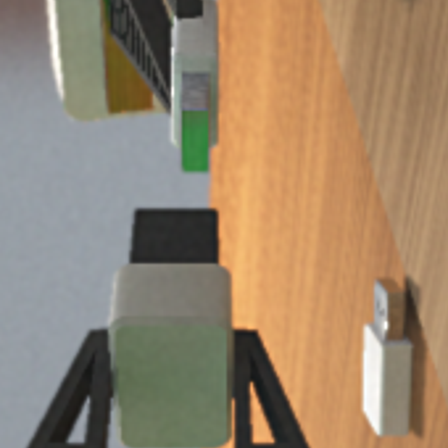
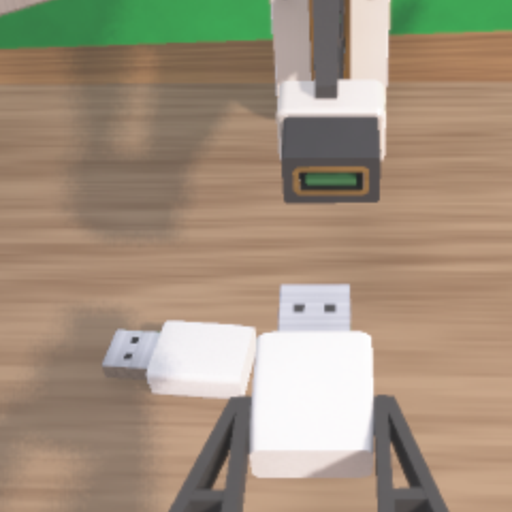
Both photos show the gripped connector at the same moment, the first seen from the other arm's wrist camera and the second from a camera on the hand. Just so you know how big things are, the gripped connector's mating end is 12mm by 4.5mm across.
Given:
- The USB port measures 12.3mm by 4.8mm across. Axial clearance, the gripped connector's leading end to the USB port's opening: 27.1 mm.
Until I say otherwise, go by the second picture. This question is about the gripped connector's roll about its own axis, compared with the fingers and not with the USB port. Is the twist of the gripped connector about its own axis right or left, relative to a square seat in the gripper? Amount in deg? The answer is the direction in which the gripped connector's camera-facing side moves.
0°
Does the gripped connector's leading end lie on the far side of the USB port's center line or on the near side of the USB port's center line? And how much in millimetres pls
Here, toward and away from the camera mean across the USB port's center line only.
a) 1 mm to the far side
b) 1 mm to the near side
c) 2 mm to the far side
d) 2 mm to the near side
c
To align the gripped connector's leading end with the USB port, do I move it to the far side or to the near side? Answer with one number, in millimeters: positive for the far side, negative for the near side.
-2
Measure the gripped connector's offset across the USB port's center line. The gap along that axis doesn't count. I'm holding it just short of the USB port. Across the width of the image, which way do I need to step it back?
To the right.
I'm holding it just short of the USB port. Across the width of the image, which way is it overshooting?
To the left.
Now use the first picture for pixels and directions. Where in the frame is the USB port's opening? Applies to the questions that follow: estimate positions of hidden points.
[177, 263]
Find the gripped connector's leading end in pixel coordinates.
[194, 141]
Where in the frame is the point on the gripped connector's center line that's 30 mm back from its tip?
[196, 52]
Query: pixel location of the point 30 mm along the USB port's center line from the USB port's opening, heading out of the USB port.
[182, 146]
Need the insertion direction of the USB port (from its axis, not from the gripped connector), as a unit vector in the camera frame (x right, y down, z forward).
[0.00, 0.56, -0.83]
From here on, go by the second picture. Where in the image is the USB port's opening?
[331, 181]
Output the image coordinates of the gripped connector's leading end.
[315, 292]
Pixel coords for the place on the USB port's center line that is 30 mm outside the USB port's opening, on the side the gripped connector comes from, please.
[330, 296]
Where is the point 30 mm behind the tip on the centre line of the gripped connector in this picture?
[312, 440]
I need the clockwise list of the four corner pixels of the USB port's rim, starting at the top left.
[298, 171], [363, 171], [363, 190], [299, 190]
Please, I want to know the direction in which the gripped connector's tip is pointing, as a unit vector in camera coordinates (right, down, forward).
[0.00, -0.73, 0.69]
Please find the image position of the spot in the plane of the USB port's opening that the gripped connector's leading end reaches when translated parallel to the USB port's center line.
[317, 189]
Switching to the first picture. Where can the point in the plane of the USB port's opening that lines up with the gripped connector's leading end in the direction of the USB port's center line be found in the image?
[192, 248]
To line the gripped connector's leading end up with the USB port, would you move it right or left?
left
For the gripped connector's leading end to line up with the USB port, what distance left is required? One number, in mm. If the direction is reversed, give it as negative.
+2
